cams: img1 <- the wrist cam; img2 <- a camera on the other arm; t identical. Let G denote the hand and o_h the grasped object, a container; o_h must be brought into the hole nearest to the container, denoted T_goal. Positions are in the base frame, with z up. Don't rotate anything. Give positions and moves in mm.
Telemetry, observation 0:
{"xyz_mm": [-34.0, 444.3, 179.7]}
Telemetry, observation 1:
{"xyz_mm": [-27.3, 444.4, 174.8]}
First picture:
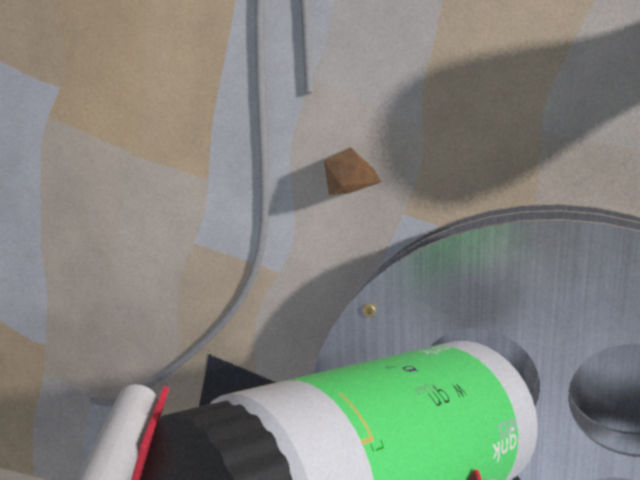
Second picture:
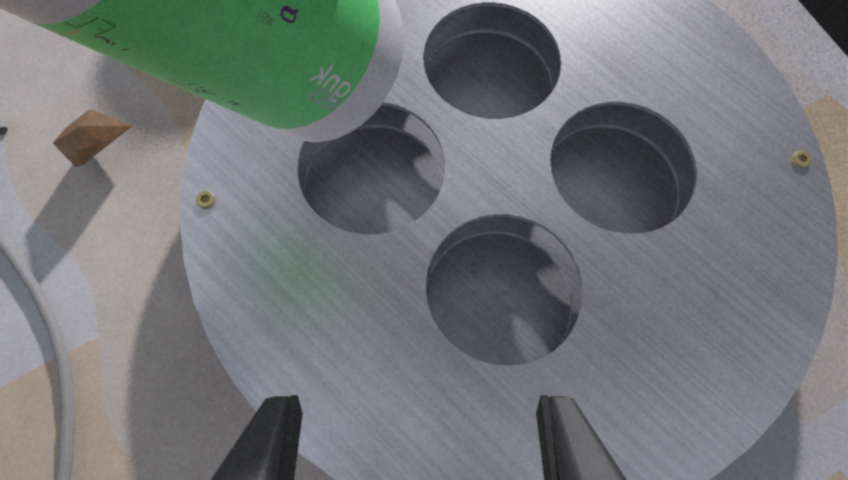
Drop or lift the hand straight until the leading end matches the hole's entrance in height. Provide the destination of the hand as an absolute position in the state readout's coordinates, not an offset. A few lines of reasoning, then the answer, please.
Now at [-27.3, 444.4, 174.8]
Move by [0.0, 0.0, -40.7]
x: -27.3 + 0.0 = -27.3
y: 444.4 + 0.0 = 444.4
z: 174.8 - 40.7 = 134.1
Final answer: [-27.3, 444.4, 134.1]
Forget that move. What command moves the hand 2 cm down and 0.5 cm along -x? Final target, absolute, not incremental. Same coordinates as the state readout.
[-32.3, 444.4, 154.8]
